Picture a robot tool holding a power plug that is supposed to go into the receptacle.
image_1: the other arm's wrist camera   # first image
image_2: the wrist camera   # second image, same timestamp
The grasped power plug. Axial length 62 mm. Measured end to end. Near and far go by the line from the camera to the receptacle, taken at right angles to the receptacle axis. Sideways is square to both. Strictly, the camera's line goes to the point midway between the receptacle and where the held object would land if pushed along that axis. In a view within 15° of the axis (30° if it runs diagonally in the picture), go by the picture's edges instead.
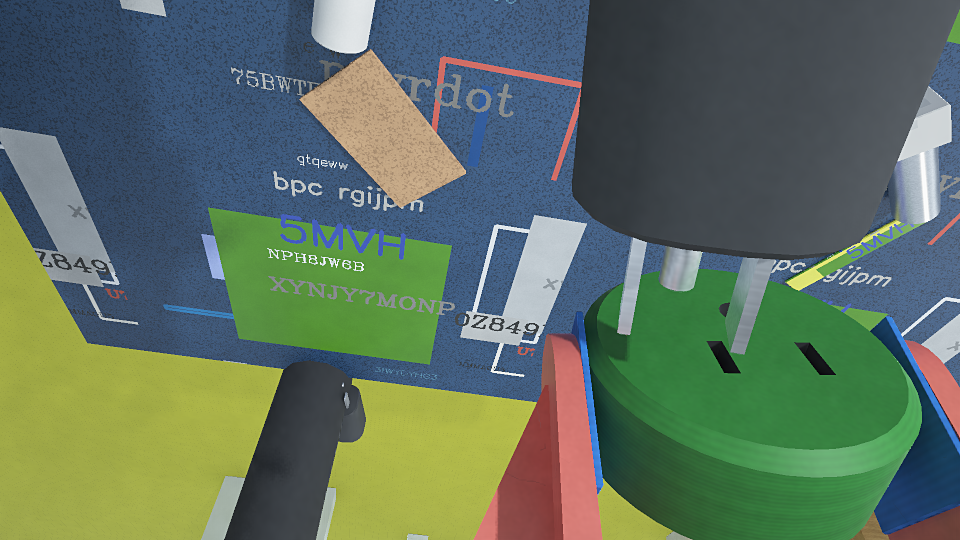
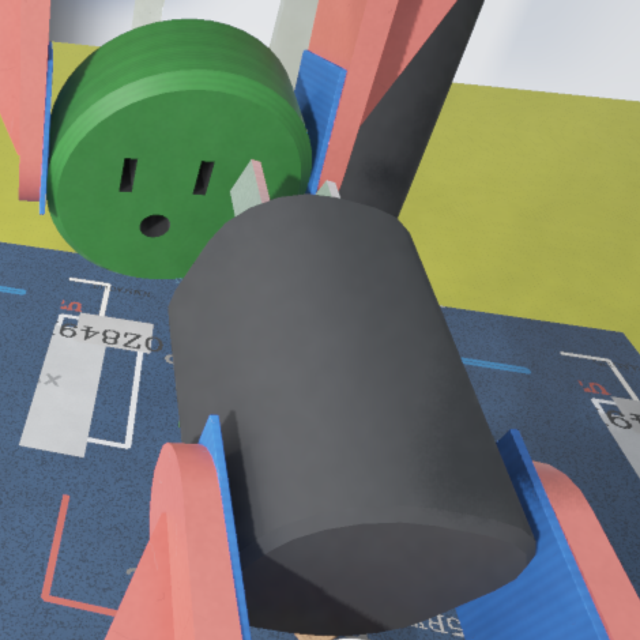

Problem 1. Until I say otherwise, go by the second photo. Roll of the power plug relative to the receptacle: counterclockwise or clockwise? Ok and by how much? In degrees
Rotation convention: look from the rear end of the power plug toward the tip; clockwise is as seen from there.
Clockwise, 15°

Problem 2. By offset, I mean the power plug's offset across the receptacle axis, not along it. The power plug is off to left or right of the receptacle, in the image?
Right

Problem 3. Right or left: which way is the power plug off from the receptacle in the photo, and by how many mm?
Right, 16.0 mm

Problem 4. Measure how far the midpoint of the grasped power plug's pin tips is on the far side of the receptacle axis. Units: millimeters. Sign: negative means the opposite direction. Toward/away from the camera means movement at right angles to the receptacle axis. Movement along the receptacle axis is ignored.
-0.8

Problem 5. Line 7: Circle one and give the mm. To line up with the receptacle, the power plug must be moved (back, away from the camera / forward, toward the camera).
Back, away from the camera, 0.8 mm

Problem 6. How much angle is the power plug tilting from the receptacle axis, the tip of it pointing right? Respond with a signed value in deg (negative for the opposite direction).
0
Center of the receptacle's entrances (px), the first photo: [753, 334]
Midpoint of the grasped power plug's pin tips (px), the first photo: [676, 307]
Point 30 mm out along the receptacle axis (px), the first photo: [818, 134]
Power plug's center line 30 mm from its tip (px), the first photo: [732, 64]
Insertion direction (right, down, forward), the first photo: [-0.01, 0.86, 0.50]
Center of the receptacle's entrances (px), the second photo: [160, 200]
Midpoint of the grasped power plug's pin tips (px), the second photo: [263, 209]
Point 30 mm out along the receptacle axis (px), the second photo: [175, 331]
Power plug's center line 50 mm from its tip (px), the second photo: [330, 488]
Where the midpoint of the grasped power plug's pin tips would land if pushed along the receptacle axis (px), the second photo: [255, 175]
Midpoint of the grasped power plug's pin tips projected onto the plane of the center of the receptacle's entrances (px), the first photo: [664, 360]

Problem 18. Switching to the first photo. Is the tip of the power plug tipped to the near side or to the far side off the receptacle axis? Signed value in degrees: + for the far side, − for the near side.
0

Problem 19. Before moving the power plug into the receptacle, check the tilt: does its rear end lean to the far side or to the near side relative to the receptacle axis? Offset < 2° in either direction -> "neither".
neither
